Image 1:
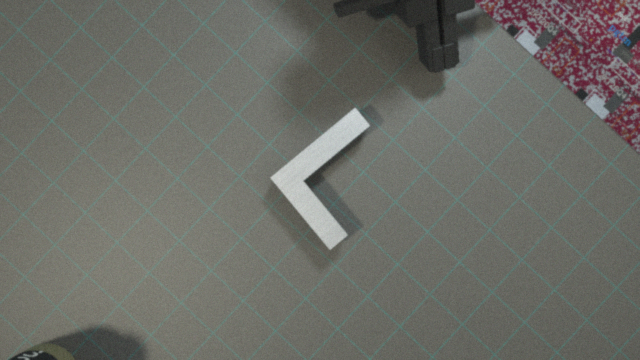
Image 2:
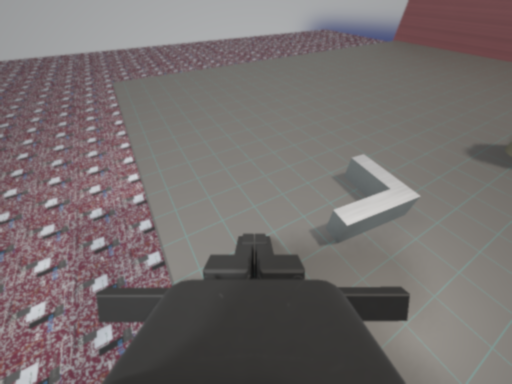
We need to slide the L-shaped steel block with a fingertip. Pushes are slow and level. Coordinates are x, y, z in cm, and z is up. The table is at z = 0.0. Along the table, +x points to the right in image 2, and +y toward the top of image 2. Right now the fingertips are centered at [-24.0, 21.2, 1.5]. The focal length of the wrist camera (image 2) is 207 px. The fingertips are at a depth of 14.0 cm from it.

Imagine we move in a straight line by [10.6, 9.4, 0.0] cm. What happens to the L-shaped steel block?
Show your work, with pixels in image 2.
The push goes from [254, 249] to [361, 164].
In image 2, it goes mostly right.
The center of mass is at [371, 198].
The push's line passes above the center of mass.
Pushing right, above the center of mass, turns it clockwise.
Answer: It slides, and turns clockwise by about 30° (seen from above).

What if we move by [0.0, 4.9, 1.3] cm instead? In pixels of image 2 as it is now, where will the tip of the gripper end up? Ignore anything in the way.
[254, 185]

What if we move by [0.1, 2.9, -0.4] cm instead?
[255, 218]

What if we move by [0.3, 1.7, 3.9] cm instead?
[259, 190]

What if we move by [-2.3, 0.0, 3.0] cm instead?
[214, 222]
